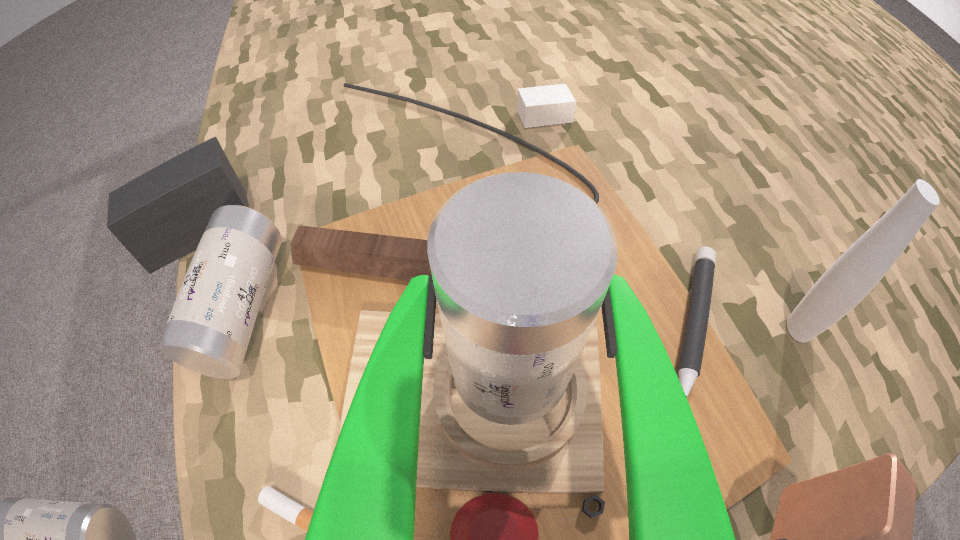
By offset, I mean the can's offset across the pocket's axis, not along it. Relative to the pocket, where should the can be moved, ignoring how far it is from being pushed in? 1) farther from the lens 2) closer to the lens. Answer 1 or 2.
2
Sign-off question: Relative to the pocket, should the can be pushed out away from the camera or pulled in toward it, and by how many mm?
In toward the camera, 0.9 mm
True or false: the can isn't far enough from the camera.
False
